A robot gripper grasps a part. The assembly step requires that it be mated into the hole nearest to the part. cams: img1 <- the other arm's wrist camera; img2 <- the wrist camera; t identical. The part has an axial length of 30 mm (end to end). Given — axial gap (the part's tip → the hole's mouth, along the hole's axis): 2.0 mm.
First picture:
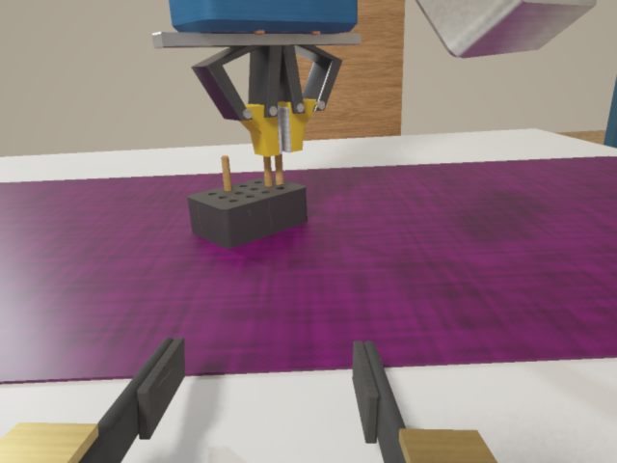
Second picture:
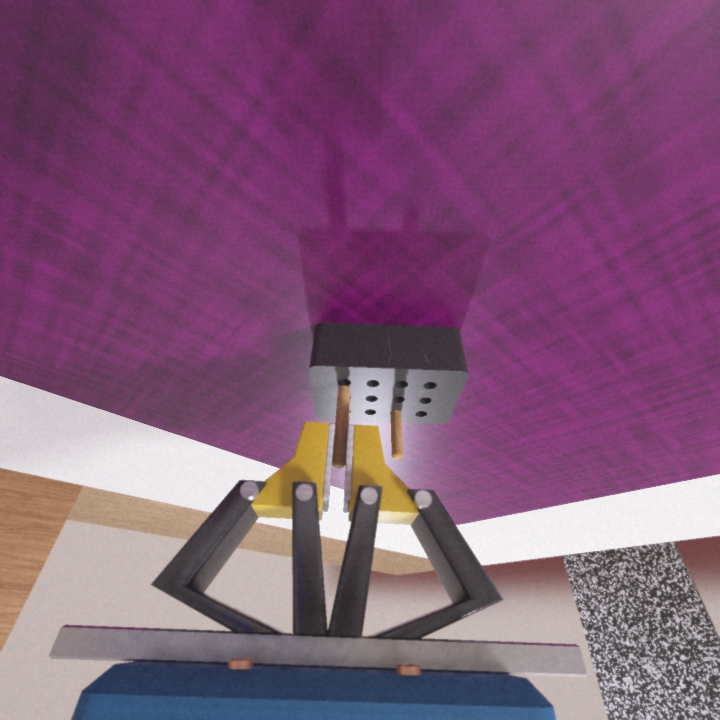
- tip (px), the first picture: (280, 184)
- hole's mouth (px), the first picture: (280, 188)
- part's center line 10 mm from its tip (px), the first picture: (279, 167)
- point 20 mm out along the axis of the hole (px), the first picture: (278, 153)
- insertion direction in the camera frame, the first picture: [0.04, 0.93, 0.35]
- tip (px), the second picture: (344, 387)
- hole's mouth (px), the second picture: (344, 382)
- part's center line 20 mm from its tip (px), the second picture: (340, 437)
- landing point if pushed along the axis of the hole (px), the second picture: (344, 382)
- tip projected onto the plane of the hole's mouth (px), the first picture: (280, 188)
